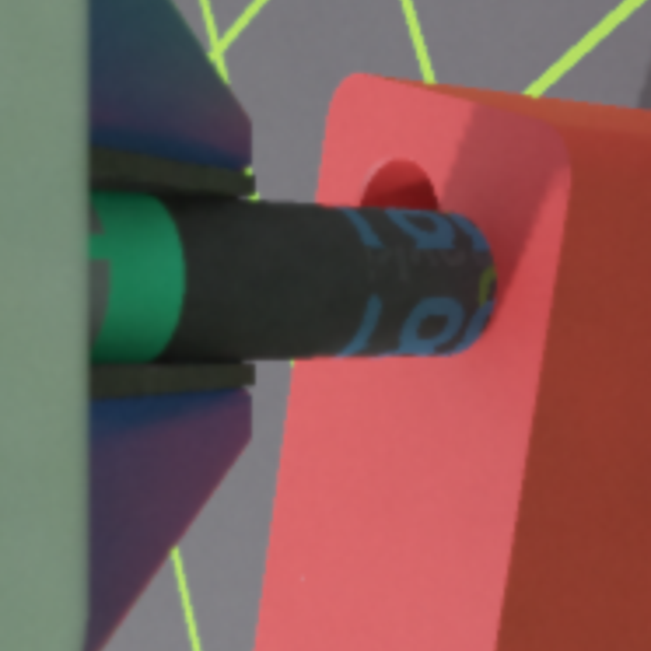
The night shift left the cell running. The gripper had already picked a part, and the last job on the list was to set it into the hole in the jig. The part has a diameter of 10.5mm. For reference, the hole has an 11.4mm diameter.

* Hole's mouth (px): (393, 233)
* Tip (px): (451, 284)
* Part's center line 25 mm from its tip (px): (140, 278)
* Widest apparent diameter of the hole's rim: 149 px
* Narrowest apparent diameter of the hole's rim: 86 px
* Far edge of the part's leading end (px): (406, 281)
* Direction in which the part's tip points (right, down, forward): [0.64, 0.00, 0.77]
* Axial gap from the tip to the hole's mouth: 0.5 mm
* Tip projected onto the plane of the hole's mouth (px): (457, 284)
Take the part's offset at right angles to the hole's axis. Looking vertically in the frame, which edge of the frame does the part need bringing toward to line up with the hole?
The top edge
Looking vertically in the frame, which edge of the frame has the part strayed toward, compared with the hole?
The bottom edge
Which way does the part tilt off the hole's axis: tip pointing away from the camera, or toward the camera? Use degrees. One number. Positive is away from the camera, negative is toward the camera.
5
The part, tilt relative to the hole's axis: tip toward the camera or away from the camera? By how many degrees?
Away, 5°
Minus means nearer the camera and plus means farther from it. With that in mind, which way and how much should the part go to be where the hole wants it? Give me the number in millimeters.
+8.2 mm
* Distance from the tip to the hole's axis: 9.0 mm
